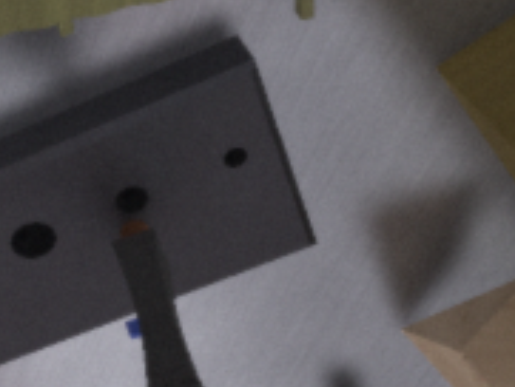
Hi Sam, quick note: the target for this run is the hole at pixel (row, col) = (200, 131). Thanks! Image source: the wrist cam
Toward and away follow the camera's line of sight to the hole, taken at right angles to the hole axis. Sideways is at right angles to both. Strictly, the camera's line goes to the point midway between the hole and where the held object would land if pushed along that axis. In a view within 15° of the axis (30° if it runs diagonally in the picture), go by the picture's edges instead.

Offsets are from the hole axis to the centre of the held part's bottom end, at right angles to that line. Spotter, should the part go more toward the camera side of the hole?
Yes
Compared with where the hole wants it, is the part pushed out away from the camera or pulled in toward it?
Pushed out
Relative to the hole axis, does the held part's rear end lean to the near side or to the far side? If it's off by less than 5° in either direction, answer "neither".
neither
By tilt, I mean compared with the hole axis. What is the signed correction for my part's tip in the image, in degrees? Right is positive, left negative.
-4°
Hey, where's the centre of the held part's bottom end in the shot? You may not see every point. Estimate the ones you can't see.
(134, 231)
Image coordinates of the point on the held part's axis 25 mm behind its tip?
(167, 351)
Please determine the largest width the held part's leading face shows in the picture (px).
30 px
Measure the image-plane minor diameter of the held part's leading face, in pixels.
22 px
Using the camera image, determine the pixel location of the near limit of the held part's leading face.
(129, 220)
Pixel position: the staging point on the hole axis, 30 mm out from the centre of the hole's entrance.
(192, 347)
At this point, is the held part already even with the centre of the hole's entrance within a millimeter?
Yes
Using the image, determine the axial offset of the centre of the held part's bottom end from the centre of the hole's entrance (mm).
0 mm
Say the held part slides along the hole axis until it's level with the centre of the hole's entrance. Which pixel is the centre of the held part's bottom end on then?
(133, 229)
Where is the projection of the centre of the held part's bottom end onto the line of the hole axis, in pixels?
(132, 201)
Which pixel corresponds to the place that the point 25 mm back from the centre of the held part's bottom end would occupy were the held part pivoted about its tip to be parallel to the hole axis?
(181, 351)
